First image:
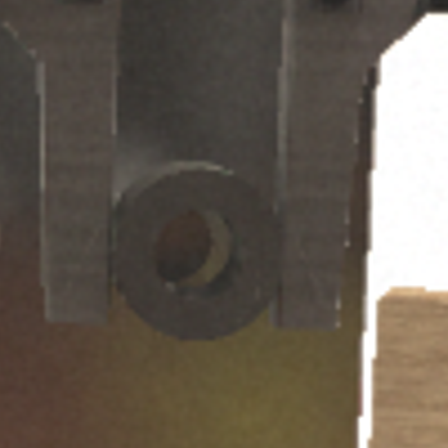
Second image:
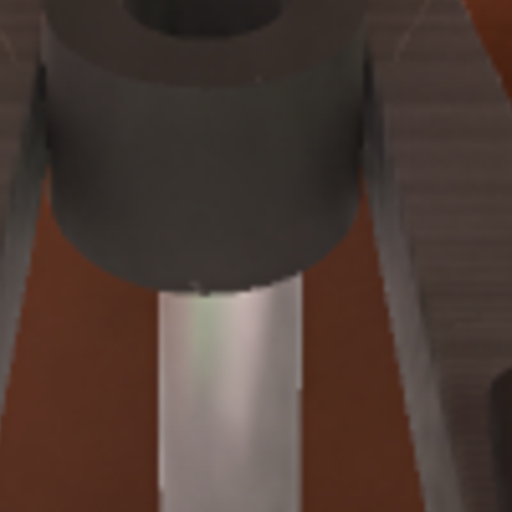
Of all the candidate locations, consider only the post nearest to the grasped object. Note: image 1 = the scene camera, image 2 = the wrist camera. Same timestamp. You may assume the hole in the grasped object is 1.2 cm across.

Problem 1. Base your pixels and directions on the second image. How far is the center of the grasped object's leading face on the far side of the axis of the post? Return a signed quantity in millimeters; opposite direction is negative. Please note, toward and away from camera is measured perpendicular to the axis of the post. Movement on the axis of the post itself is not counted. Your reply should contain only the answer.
0.1

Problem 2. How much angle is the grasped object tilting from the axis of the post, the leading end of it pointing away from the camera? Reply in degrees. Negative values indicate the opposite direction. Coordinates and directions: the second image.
0
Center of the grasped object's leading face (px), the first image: (187, 244)
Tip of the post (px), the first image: (172, 242)
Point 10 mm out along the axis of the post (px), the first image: (179, 249)
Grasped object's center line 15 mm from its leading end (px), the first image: (198, 255)
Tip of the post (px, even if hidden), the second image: (230, 197)
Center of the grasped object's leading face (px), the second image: (204, 182)
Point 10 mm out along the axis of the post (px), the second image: (231, 77)
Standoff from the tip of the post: 1.2 mm
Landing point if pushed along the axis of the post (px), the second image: (204, 196)
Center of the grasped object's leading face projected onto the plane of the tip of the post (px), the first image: (186, 243)

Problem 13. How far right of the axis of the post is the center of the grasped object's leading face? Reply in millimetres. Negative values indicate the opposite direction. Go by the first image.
1.9

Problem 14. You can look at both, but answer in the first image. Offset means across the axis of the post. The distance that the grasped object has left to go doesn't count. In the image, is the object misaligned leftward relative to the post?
No
